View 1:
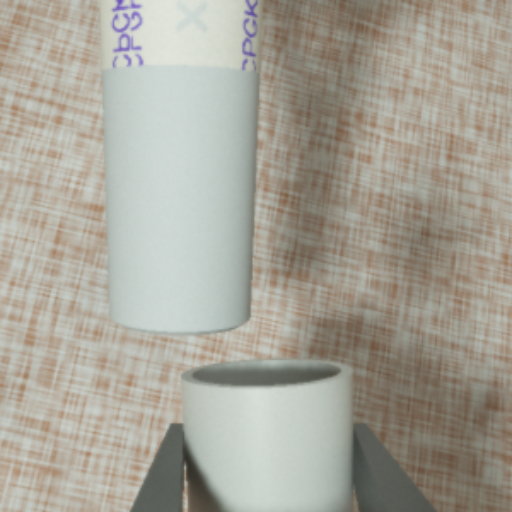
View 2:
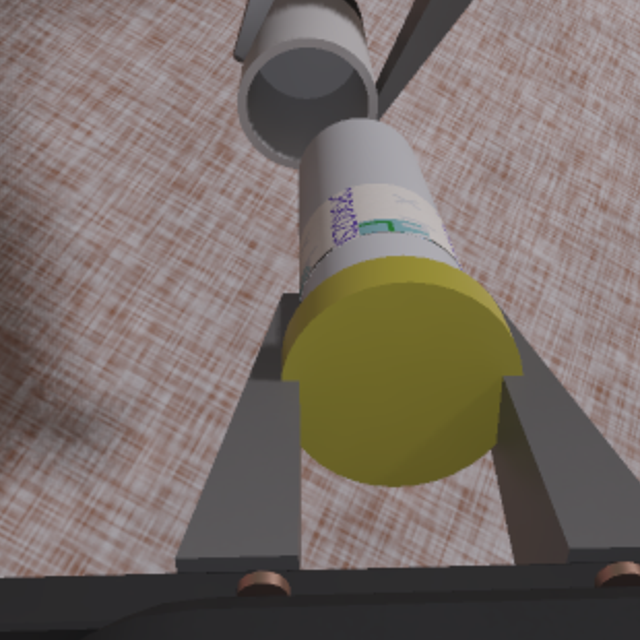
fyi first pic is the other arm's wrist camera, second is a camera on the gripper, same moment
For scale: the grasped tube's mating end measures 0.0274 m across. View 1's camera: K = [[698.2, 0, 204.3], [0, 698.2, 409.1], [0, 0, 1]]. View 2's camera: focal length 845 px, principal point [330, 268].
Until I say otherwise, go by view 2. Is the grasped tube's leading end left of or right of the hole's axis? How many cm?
1.0 cm right
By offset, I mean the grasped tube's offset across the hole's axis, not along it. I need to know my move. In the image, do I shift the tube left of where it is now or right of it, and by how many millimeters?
Left of it, 10 mm
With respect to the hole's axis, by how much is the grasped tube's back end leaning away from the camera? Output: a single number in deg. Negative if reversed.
-8
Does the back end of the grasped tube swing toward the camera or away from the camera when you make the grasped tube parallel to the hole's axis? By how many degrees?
8 degrees away
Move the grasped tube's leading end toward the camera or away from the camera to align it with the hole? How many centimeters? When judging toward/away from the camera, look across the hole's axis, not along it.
1.3 cm toward
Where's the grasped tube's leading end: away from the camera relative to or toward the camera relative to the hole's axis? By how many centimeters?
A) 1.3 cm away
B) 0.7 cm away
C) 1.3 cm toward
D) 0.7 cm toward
A
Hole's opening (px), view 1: [265, 371]
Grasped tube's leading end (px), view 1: [180, 320]
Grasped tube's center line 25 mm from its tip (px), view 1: [180, 185]
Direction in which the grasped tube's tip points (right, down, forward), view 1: [-0.02, 0.94, 0.34]
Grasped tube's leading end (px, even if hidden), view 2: [357, 175]
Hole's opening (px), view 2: [307, 107]
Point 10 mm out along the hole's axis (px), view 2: [308, 125]
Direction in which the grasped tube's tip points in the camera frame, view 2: [-0.04, -0.43, 0.90]
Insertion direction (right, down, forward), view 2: [-0.03, -0.56, 0.83]
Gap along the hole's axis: 1.0 cm
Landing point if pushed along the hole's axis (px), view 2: [355, 156]
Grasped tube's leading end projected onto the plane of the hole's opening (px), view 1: [183, 370]
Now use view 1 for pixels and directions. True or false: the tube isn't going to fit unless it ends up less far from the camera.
True
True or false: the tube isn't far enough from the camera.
False
